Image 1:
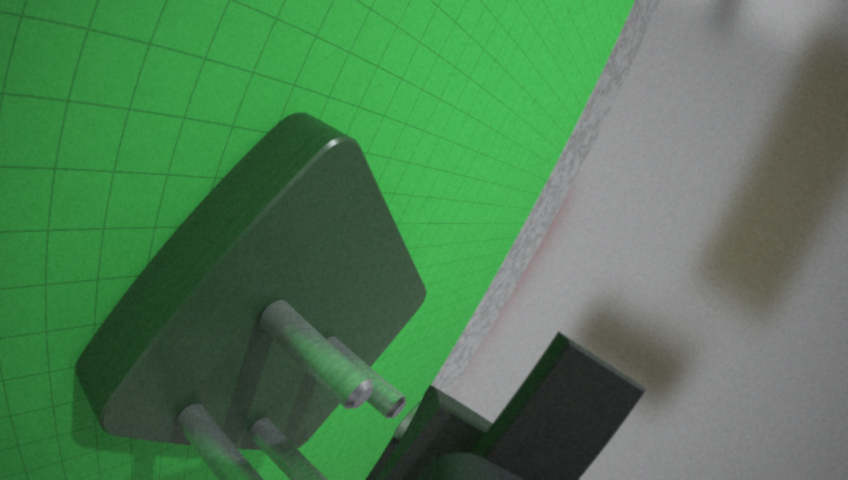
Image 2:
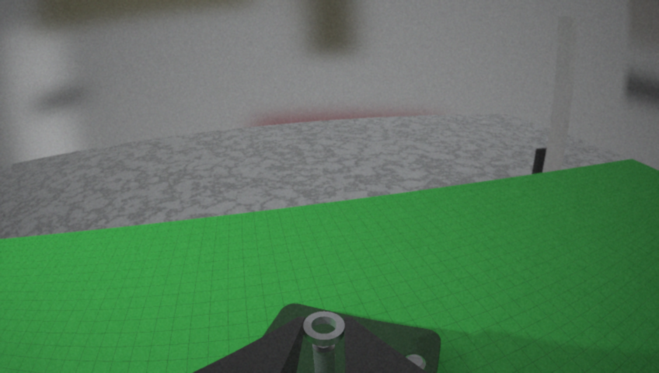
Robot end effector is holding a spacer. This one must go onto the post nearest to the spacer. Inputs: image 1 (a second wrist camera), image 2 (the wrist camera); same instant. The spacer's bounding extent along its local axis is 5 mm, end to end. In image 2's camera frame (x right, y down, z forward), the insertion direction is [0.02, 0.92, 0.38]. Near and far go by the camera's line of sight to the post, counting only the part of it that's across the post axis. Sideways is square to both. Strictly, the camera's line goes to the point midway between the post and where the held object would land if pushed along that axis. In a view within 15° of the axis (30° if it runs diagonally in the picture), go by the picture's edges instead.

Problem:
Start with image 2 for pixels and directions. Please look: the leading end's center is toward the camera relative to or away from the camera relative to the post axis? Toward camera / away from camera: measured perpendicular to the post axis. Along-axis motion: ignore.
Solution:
away
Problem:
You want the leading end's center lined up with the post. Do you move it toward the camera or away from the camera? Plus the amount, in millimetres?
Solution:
toward, 3 mm
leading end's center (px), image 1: (410, 416)
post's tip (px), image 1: (399, 410)
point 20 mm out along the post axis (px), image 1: (441, 444)
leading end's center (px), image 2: (324, 332)
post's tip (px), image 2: (323, 342)
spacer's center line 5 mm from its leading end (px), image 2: (323, 324)
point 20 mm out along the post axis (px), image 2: (322, 313)
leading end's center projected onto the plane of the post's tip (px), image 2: (324, 337)
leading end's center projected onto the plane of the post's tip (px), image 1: (401, 409)
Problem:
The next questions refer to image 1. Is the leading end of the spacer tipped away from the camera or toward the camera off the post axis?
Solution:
toward
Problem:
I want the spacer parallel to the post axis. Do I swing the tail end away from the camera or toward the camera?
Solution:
toward
